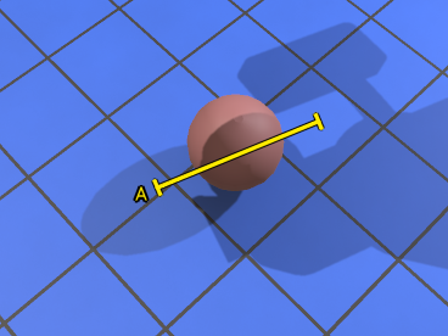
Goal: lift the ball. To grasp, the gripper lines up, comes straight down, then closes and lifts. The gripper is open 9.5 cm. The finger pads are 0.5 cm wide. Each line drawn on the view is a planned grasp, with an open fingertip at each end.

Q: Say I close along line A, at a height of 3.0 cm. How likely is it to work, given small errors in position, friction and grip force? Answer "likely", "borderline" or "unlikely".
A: likely
